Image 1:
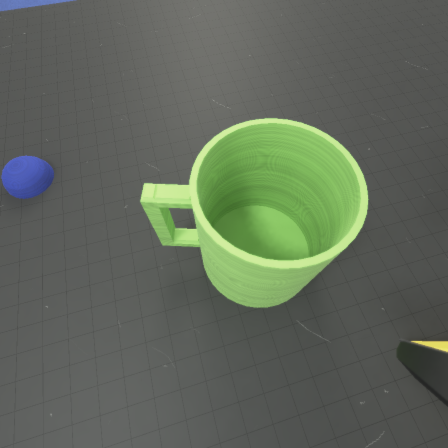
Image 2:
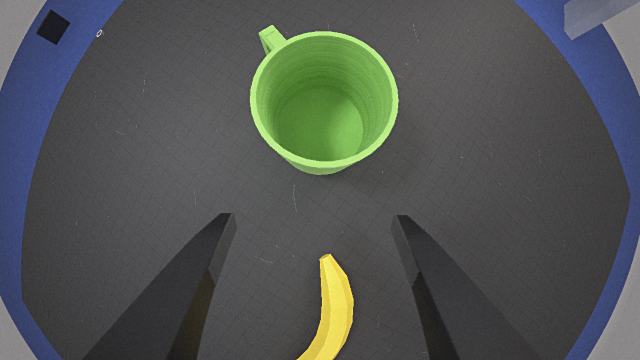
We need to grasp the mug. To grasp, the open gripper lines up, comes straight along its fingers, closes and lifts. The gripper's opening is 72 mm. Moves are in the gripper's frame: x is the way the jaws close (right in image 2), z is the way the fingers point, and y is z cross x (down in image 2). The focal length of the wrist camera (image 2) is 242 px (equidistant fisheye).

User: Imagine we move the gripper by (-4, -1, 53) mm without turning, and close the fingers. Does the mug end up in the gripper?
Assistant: No.
